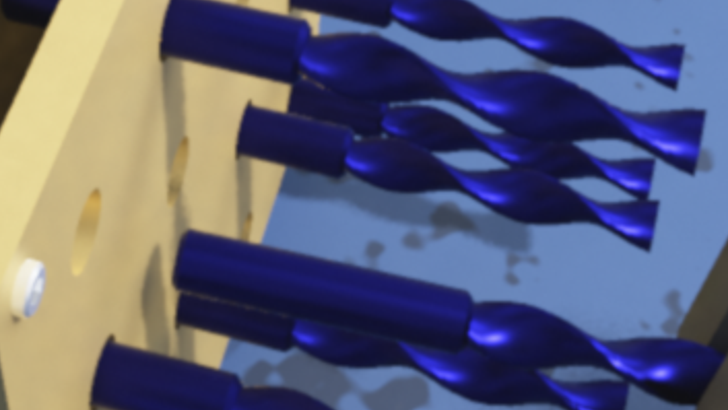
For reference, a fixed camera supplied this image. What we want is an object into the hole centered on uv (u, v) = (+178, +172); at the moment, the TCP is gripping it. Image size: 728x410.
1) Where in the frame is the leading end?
(176, 258)
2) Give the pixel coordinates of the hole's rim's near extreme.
(171, 169)
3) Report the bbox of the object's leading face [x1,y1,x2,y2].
[170, 232, 181, 283]
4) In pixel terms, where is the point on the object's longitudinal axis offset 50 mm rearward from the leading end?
(644, 363)
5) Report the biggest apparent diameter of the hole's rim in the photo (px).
74 px
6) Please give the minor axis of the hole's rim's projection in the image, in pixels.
14 px
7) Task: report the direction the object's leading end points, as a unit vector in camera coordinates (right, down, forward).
[-0.98, -0.20, 0.08]
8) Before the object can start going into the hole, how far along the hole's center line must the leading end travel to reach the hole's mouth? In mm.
3 mm
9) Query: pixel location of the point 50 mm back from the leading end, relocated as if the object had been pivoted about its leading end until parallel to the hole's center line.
(651, 378)
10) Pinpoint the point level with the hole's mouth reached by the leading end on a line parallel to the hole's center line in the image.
(149, 251)
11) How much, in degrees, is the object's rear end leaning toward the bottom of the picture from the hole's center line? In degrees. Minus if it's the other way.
-1
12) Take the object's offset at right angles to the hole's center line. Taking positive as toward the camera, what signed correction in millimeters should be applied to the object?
-5 mm
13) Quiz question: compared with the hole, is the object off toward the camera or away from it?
Toward it
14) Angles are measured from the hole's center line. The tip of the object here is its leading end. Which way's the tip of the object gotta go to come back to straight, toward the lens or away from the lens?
Away
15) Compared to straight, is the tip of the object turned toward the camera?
Yes
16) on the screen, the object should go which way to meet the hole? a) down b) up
b
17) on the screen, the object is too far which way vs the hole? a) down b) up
a
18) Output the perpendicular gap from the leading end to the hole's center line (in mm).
10 mm
